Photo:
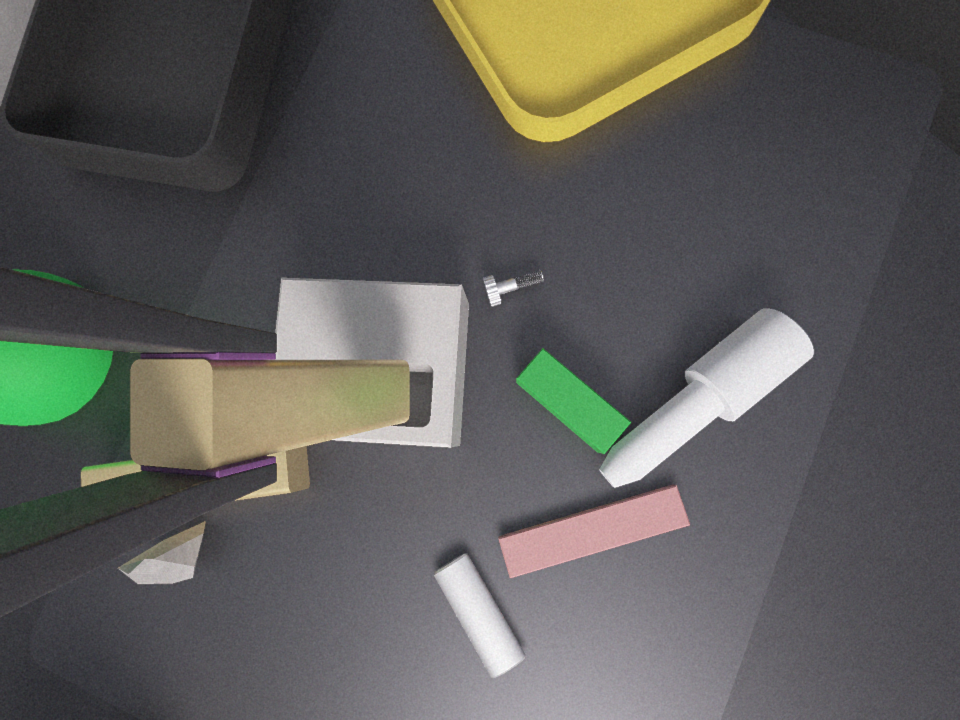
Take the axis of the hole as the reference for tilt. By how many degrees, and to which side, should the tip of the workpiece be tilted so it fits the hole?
15° to the left

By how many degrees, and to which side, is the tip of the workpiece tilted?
15° to the right

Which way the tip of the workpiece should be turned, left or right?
It should be turned to the left.

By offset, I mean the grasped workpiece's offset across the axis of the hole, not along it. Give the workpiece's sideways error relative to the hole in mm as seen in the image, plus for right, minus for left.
-4 mm

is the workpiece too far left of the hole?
yes

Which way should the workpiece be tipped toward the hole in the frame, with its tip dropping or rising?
dropping

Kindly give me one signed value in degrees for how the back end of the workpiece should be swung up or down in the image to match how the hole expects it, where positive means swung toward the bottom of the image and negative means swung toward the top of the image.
-7°

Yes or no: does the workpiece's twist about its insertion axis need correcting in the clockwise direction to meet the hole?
Yes
